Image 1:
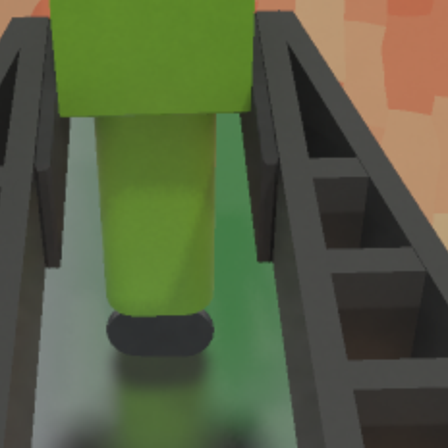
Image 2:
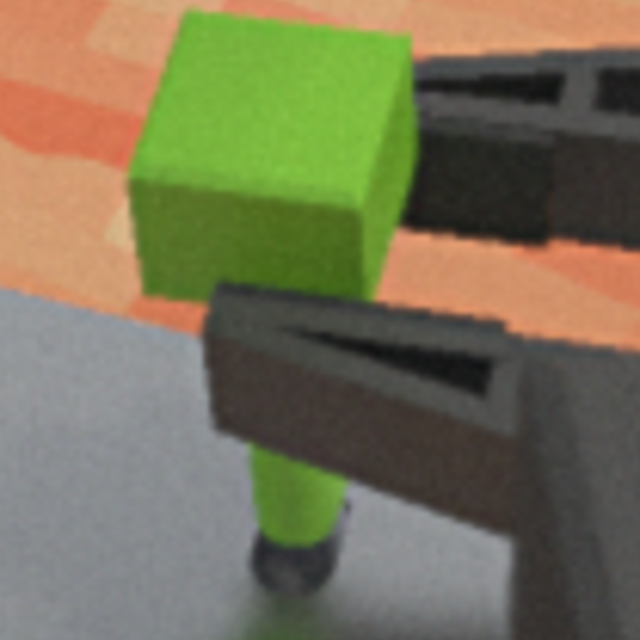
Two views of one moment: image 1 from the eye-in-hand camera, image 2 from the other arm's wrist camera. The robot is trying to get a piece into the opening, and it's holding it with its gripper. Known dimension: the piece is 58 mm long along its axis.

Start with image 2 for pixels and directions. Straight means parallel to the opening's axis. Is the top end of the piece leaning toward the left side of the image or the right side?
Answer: Left side

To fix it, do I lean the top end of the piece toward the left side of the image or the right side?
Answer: Right side

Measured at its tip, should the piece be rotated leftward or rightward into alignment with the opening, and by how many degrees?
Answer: Leftward, 6°

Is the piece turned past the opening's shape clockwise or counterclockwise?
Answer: counterclockwise

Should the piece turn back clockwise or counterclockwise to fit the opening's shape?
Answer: clockwise

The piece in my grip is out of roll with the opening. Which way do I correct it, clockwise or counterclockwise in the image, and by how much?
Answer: Clockwise, by 2°.
